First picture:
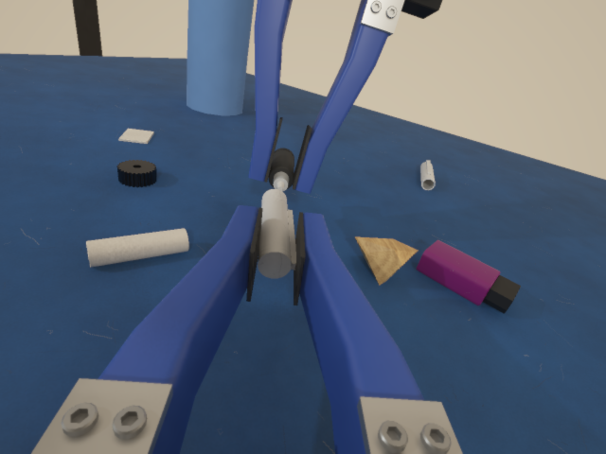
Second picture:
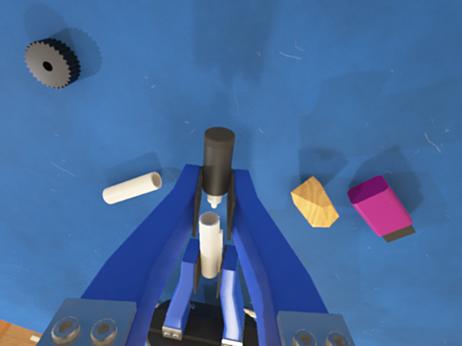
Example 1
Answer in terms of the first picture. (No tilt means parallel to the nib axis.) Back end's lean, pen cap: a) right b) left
a

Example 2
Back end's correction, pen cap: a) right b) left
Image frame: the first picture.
b

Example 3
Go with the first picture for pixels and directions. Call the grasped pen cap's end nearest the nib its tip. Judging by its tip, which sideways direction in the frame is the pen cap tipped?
Left

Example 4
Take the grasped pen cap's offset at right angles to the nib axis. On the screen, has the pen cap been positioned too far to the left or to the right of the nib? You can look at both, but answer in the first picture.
It has been positioned too far to the left.

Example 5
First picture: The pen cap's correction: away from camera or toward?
Toward the camera.
